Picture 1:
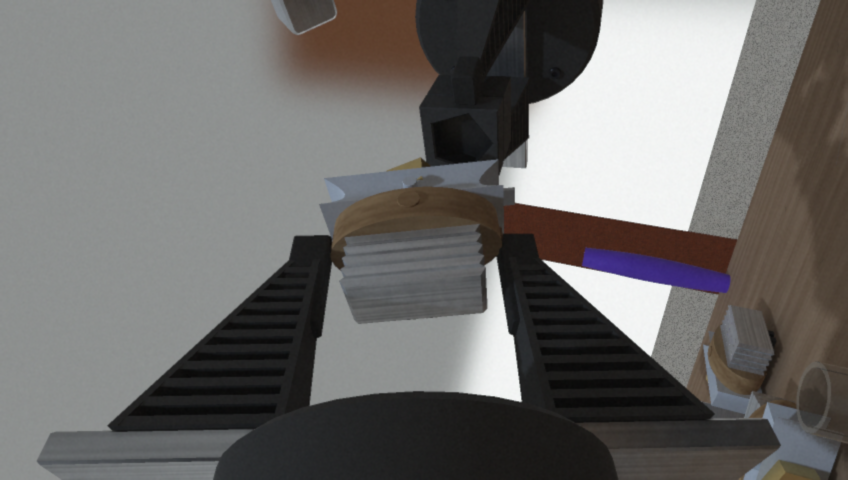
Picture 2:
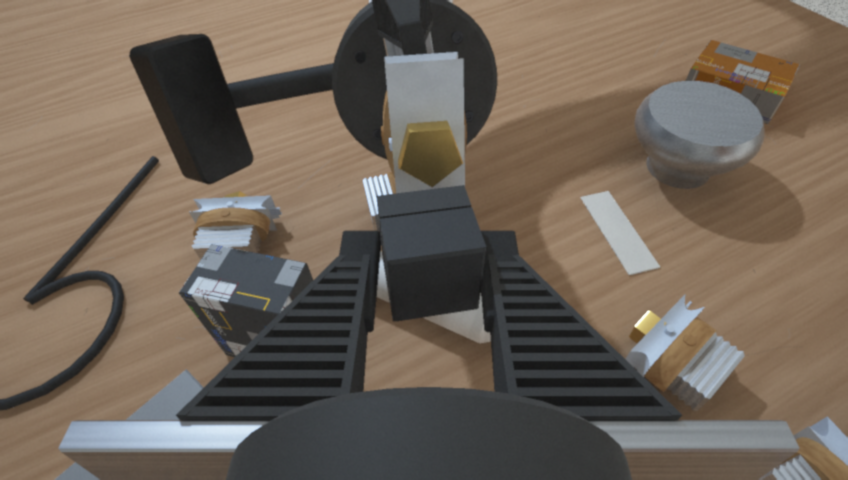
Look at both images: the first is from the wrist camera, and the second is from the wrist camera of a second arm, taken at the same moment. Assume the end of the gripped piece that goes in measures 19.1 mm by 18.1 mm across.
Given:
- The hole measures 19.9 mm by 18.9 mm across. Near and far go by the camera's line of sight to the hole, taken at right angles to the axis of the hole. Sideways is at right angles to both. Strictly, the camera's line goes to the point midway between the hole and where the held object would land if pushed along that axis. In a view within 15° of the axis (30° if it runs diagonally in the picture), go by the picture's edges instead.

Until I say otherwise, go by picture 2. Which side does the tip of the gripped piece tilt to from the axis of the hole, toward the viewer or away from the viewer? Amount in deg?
toward, 18°
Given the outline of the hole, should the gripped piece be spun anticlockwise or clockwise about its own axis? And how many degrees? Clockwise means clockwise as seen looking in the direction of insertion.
0°
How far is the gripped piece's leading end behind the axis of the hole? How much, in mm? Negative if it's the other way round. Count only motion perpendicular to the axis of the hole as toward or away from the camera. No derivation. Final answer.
-9.9
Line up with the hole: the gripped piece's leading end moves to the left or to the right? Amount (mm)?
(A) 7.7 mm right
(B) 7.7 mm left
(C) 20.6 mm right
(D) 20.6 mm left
B
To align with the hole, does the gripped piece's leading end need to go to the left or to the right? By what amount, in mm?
left, 7.7 mm
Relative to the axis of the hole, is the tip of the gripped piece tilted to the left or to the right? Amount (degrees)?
left, 1°
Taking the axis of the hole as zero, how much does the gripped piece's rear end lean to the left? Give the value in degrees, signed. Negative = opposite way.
-1
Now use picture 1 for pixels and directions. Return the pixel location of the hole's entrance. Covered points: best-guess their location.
(459, 142)
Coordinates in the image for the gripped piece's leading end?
(415, 181)
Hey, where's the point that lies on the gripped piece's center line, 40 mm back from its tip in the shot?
(416, 282)
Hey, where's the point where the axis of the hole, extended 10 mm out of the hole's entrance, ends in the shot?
(452, 160)
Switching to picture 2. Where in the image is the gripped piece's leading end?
(431, 157)
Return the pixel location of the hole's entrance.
(420, 222)
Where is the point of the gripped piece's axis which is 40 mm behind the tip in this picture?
(420, 118)
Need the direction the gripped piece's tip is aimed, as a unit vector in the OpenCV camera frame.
[0.09, 0.49, -0.87]
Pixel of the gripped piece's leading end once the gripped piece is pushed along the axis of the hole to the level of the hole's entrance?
(441, 190)
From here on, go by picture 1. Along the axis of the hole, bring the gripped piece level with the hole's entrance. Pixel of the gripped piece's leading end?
(428, 155)
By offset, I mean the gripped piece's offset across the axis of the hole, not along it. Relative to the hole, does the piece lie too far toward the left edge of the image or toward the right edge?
It lies too far toward the left edge.
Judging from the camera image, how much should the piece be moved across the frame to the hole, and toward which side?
7.4 mm toward the right
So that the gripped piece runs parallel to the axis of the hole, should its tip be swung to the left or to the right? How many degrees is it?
right, 18°
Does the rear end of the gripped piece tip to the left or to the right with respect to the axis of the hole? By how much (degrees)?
right, 18°
